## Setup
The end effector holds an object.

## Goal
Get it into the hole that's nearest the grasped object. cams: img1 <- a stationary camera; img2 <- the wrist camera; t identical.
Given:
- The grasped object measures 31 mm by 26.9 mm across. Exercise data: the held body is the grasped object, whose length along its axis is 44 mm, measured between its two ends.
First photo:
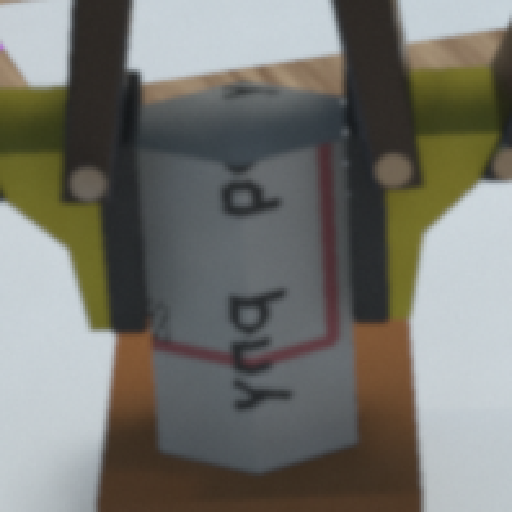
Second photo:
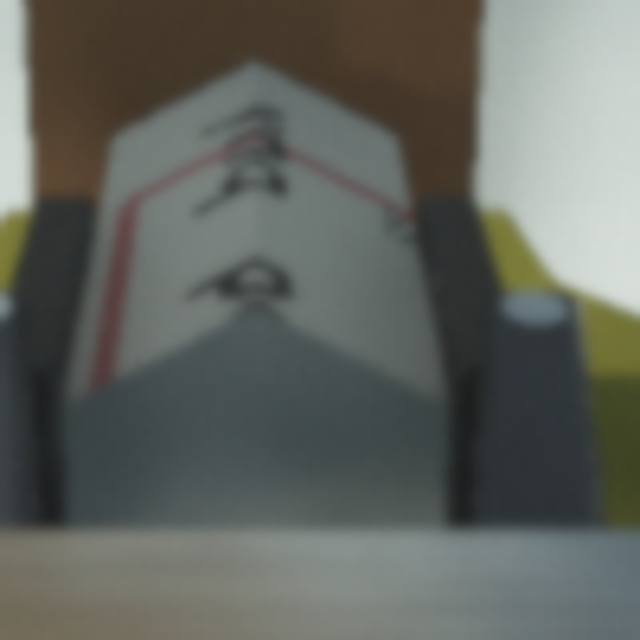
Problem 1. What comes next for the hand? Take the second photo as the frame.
It's lined up and straight, so slide it straight in.
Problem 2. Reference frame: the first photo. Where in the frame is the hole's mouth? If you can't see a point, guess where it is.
[259, 422]
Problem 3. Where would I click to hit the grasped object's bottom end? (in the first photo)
[259, 421]
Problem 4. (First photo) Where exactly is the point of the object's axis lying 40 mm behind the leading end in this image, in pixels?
[242, 151]
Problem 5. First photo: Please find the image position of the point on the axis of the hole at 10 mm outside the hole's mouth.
[255, 357]
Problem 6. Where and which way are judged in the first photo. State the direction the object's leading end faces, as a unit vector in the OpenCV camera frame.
[0.06, 0.88, 0.47]
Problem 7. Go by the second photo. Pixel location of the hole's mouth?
[255, 209]
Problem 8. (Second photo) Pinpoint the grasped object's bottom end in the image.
[255, 210]
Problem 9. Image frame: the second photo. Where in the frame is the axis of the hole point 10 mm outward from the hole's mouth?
[255, 259]
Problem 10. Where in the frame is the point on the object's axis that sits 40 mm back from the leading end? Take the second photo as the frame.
[256, 462]
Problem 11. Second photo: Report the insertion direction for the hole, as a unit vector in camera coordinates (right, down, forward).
[0.00, -0.31, 0.95]
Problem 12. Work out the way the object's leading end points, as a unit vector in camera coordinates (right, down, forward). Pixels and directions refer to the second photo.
[0.00, -0.31, 0.95]
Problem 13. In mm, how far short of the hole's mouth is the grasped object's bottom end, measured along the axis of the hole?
0 mm
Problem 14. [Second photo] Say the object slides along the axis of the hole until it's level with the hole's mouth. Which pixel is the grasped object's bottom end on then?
[255, 209]
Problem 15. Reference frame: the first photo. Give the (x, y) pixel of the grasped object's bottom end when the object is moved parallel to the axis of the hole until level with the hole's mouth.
[259, 422]
